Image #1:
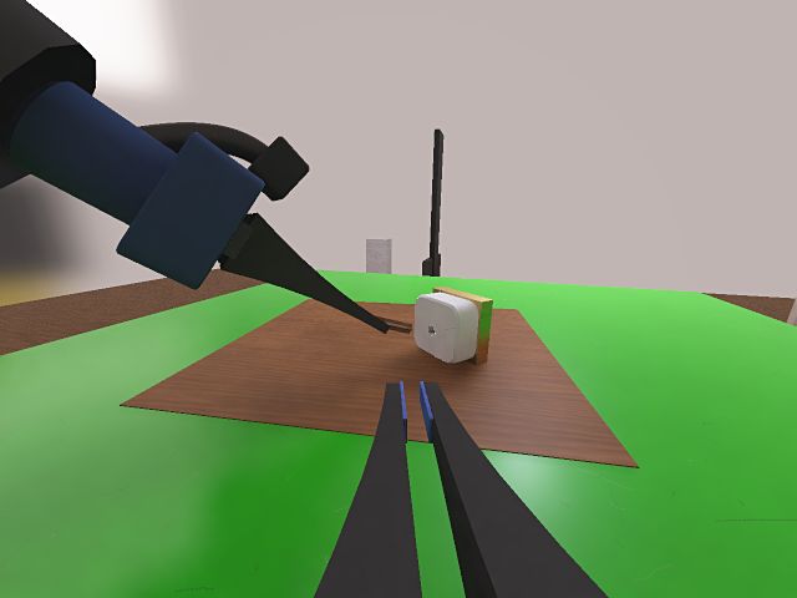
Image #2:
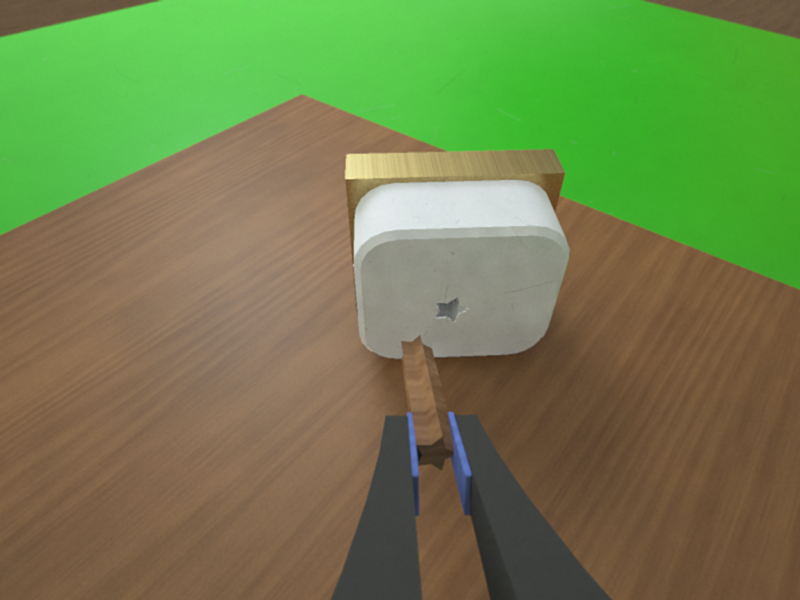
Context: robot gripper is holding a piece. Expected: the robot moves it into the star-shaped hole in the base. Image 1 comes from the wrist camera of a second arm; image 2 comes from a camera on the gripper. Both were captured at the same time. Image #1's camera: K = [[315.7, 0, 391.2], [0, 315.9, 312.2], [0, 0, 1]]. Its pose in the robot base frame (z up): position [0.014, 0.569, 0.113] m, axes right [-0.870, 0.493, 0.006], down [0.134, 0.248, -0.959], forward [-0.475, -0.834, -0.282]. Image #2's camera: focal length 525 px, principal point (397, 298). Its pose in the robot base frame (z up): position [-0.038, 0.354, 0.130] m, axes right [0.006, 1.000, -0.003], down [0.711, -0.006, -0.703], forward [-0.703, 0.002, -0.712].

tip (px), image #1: (409, 328)
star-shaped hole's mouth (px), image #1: (431, 330)
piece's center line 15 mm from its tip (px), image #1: (396, 325)
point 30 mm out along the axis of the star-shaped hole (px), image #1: (401, 337)
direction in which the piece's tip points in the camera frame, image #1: [0.78, 0.20, 0.59]
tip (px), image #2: (415, 349)
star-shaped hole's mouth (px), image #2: (450, 310)
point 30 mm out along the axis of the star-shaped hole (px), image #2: (464, 401)
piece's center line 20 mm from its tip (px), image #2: (423, 394)
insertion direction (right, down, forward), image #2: [-0.04, -0.71, 0.70]
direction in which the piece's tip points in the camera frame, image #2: [-0.07, -0.42, 0.91]
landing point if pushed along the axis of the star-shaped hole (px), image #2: (411, 308)
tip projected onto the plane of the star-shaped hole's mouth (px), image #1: (423, 325)
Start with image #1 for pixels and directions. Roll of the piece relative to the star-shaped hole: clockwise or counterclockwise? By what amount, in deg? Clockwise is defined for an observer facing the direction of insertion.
0°
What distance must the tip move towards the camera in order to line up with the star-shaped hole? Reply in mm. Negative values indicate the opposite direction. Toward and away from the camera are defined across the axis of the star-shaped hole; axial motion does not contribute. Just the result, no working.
9.4
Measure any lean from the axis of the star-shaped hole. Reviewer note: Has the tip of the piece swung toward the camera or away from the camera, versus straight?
The tip has swung 10° away from the camera.
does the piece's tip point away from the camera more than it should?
yes
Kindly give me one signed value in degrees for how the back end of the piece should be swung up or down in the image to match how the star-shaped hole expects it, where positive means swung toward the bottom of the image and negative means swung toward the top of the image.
+18°
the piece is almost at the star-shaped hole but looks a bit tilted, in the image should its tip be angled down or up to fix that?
its tip should be angled up.
